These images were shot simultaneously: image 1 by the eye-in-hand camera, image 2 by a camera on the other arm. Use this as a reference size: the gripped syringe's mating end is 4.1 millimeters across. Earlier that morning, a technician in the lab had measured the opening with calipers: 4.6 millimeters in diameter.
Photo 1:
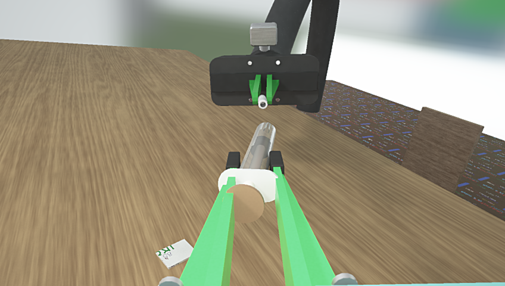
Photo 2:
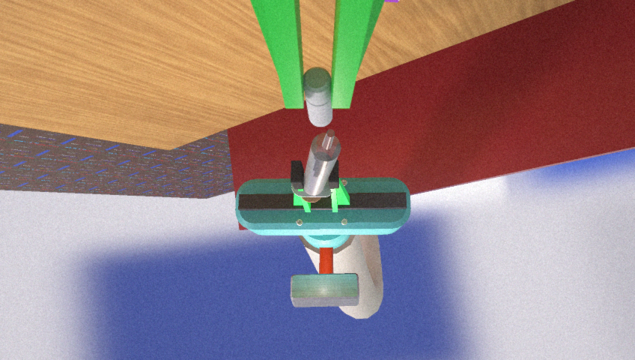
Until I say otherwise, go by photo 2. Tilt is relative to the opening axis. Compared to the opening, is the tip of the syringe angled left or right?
Right.

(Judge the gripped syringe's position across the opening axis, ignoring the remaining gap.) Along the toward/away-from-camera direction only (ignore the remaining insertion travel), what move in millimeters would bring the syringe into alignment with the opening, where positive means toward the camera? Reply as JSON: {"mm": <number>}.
{"mm": 7.1}

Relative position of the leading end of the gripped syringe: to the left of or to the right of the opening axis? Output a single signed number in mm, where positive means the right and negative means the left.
3.0

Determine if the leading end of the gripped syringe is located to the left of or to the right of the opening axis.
Right

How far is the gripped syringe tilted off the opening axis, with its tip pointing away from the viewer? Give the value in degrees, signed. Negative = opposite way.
-1.3
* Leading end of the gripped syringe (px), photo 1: [268, 124]
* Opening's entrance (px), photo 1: [263, 104]
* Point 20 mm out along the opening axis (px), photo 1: [263, 109]
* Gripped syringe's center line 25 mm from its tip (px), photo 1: [264, 135]
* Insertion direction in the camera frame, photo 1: [0.00, -0.32, 0.95]
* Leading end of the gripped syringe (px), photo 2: [330, 133]
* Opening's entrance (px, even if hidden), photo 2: [320, 116]
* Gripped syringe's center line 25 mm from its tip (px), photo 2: [324, 151]
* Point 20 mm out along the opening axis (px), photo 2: [323, 137]
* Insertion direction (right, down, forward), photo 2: [-0.05, -0.25, -0.97]
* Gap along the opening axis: 35.2 mm
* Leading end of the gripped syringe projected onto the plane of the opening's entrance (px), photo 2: [328, 94]
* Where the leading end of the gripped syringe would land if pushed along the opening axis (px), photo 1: [266, 113]

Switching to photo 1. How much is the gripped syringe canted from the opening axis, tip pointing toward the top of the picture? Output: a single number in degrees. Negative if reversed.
0.9
